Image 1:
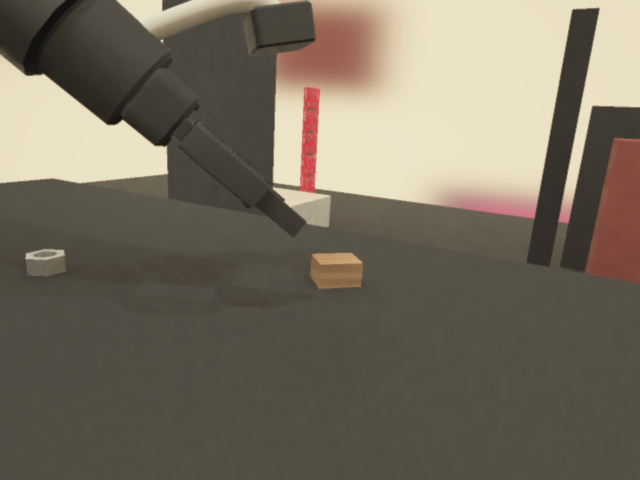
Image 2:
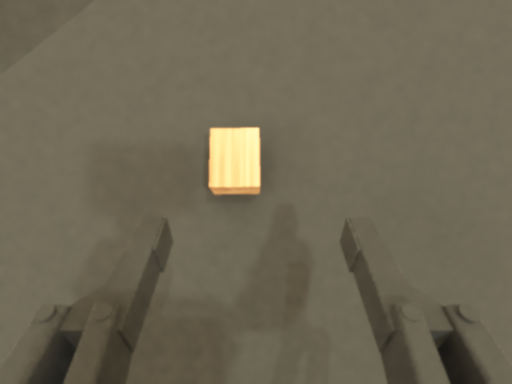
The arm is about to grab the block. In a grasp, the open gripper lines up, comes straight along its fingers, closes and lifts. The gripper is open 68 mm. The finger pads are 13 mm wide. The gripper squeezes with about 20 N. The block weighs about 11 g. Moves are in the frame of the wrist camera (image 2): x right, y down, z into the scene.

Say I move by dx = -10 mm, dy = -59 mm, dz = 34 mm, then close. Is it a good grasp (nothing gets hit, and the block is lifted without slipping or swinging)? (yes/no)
no

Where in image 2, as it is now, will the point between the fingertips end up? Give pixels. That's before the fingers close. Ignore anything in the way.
[237, 107]

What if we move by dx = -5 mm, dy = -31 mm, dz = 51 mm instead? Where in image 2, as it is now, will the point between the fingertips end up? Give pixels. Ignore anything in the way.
[247, 164]

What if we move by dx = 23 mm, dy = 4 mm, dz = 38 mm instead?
[299, 226]

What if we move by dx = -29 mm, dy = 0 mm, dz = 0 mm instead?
[182, 229]

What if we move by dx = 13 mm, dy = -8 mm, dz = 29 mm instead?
[282, 205]

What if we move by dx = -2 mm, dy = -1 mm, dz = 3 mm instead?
[251, 226]

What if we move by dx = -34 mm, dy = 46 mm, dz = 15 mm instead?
[181, 327]
